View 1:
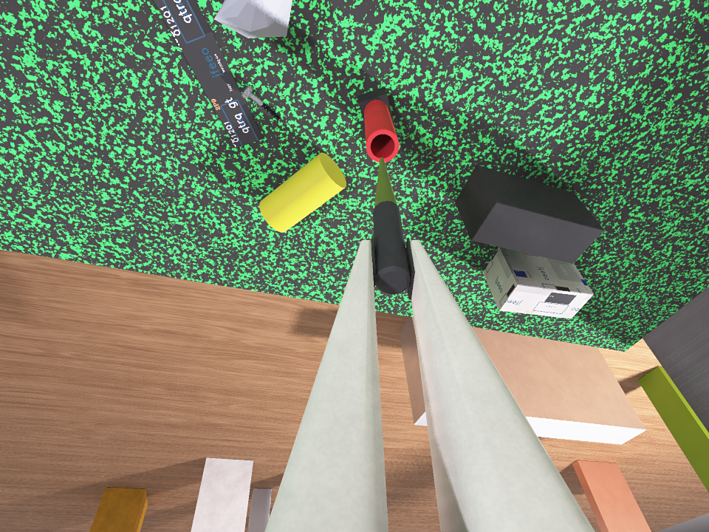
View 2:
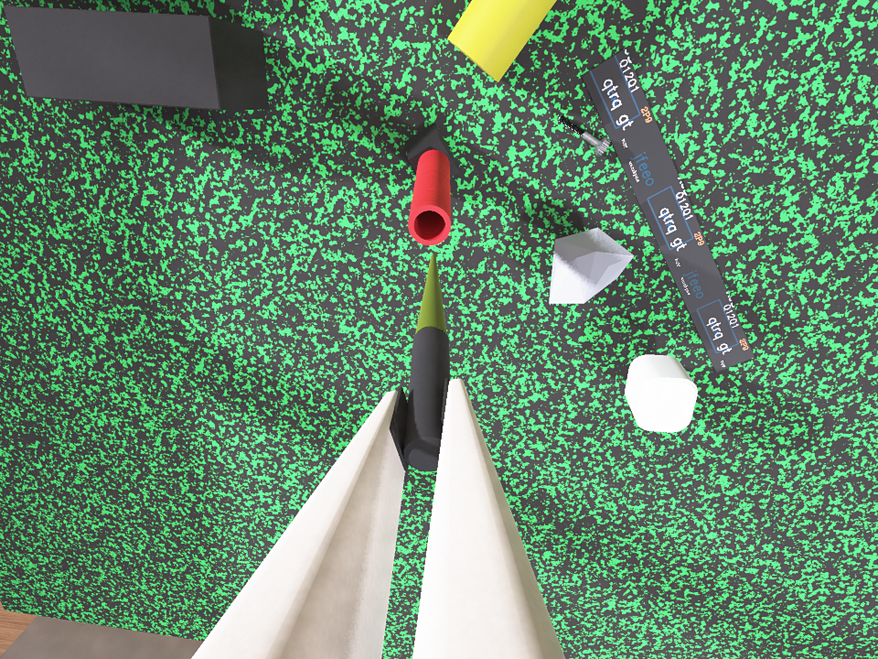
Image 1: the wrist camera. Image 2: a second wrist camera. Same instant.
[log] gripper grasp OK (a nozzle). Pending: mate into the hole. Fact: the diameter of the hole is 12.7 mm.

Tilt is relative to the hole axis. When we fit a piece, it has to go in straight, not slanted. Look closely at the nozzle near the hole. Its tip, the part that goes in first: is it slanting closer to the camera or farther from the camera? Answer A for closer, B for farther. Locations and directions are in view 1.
A
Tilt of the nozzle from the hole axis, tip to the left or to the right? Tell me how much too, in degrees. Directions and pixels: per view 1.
1° right
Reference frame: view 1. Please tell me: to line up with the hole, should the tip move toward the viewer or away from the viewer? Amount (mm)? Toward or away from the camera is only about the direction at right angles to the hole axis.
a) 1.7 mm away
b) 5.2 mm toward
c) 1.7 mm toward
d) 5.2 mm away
a
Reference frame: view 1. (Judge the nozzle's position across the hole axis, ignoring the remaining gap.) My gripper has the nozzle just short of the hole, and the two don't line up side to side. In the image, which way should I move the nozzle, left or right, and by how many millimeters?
Right, 1.5 mm
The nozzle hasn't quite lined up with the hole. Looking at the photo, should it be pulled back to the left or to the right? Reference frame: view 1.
It should be pulled back to the right.
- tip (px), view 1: (381, 159)
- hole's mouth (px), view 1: (382, 146)
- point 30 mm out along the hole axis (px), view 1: (386, 165)
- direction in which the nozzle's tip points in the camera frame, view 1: [0.03, -0.56, 0.83]
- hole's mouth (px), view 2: (429, 225)
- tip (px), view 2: (433, 256)
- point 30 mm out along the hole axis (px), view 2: (427, 259)
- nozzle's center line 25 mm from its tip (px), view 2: (432, 288)
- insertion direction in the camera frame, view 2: [0.01, -0.56, 0.83]
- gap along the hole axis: 25.8 mm
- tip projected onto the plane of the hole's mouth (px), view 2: (434, 227)
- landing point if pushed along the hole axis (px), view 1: (379, 143)
